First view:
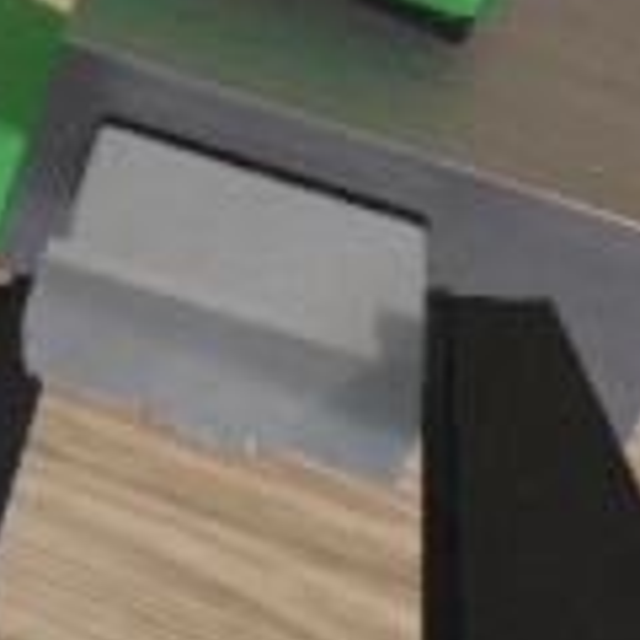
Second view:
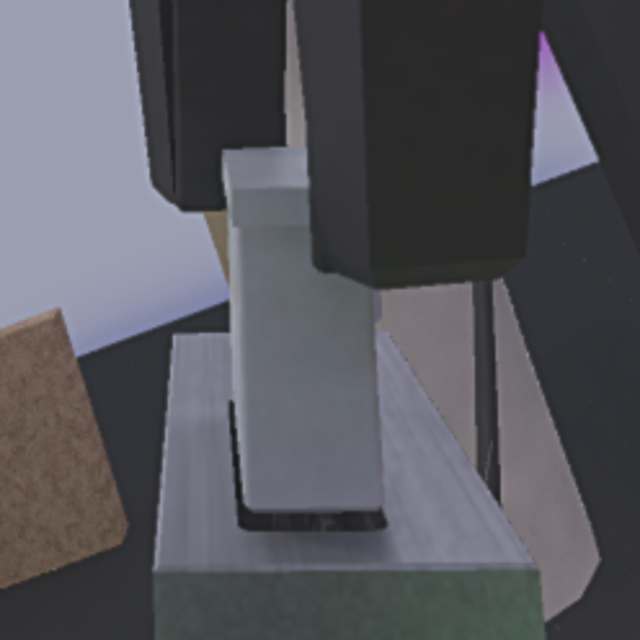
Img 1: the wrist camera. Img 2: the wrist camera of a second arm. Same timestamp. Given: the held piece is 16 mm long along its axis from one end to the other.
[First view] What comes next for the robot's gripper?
It's lined up and straight, so push it straight in.
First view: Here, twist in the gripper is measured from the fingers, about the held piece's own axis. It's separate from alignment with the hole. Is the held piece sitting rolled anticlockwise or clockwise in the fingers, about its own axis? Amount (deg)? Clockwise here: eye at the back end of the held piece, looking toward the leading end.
18° clockwise
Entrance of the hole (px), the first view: [250, 213]
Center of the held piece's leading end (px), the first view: [248, 220]
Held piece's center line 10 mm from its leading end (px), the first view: [234, 309]
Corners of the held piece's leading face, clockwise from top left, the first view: [100, 121], [428, 226], [390, 315], [68, 214]
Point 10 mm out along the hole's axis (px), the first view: [235, 301]
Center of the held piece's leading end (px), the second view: [298, 441]
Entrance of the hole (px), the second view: [296, 454]
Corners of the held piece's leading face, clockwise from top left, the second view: [232, 389], [337, 388], [387, 513], [244, 514]
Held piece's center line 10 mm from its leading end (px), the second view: [290, 267]
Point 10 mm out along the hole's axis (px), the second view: [289, 279]
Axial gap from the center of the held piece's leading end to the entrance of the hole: 1 mm
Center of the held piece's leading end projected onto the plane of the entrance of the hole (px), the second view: [298, 454]
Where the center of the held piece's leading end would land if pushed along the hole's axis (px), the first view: [249, 214]
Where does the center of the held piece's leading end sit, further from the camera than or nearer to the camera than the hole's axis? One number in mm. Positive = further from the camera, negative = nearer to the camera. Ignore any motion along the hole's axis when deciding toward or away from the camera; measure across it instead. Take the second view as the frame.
0
